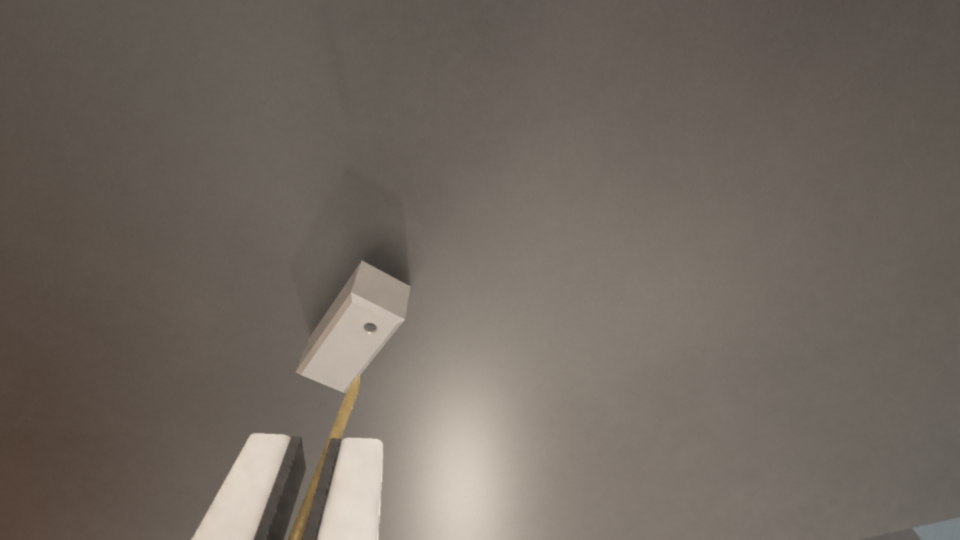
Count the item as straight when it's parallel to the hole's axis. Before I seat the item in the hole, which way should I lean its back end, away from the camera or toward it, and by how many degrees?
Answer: Toward the camera, by 5 degrees.

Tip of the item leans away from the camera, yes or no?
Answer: No

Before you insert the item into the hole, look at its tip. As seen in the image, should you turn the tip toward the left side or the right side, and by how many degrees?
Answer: The left side, 6 degrees

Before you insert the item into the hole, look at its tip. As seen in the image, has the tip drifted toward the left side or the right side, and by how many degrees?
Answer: The right side, 6 degrees

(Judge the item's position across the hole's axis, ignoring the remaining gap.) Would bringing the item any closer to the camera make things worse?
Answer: No

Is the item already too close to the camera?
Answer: No
